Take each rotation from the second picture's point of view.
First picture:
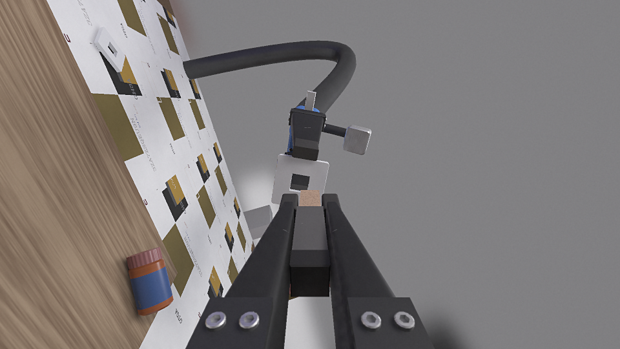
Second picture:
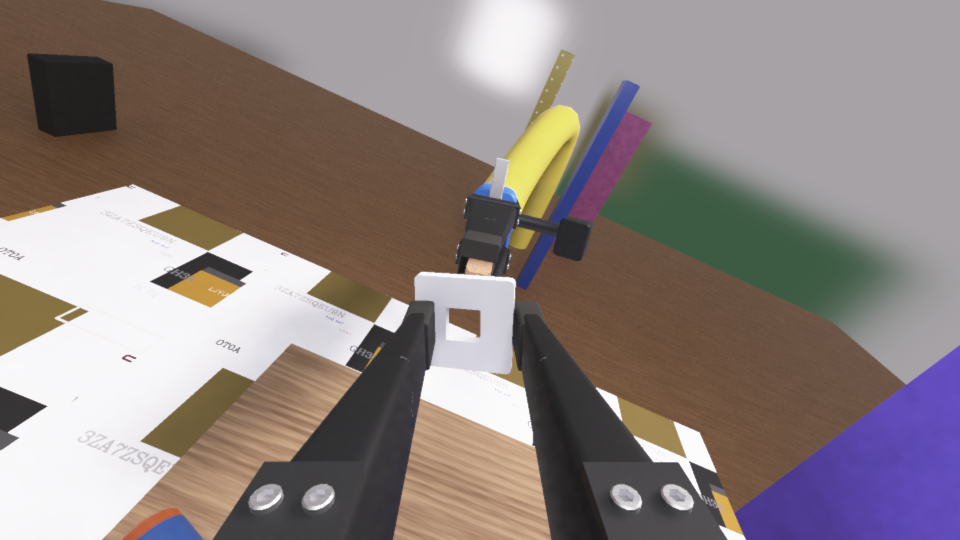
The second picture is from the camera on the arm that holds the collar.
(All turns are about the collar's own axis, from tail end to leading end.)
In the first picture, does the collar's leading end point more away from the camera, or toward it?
toward
